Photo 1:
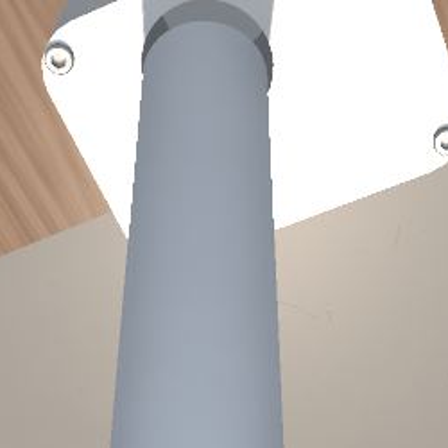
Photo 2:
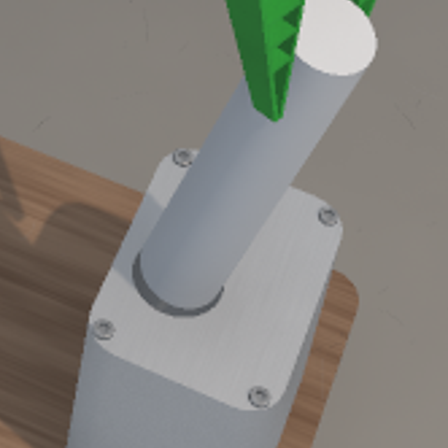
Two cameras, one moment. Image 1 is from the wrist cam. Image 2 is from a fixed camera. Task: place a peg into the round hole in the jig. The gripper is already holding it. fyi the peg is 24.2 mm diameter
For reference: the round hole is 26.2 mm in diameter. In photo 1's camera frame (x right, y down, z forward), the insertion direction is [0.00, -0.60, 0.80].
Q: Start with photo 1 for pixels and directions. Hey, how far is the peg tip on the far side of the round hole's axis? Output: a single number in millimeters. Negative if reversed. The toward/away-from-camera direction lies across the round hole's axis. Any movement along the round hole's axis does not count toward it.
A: 0.5
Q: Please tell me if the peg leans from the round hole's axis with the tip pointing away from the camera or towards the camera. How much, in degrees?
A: Towards, 12°
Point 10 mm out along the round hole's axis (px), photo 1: [205, 85]
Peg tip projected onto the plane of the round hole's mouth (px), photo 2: [179, 278]
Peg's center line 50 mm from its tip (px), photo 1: [201, 245]
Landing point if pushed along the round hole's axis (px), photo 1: [206, 69]
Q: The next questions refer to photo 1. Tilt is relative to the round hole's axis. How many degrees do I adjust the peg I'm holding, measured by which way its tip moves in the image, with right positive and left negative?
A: 3°
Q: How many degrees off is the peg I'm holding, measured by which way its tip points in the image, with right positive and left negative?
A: -3°
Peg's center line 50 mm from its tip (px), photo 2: [237, 177]
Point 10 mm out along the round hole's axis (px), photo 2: [183, 255]
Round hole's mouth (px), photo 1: [207, 67]
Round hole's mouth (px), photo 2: [178, 276]
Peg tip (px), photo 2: [181, 267]
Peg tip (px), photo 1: [205, 78]
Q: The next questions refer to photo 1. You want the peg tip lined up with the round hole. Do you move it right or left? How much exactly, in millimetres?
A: Right, 0.2 mm
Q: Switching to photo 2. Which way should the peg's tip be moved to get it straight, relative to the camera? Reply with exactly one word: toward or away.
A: toward
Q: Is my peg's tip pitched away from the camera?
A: Yes.
